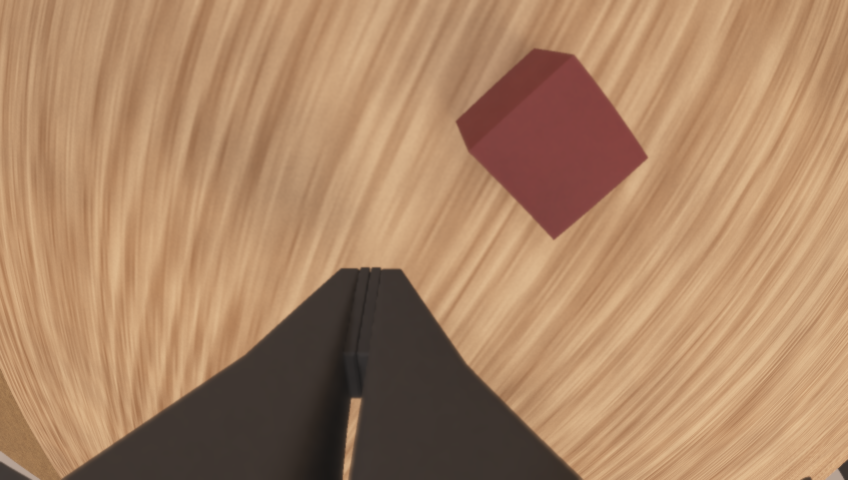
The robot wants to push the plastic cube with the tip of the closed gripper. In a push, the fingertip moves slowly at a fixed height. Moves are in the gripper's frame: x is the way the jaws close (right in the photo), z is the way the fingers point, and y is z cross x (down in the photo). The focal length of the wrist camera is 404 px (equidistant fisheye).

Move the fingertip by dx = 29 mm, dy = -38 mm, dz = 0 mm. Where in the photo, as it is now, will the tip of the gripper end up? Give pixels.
[514, 129]

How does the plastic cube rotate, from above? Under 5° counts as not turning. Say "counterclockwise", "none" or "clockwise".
clockwise
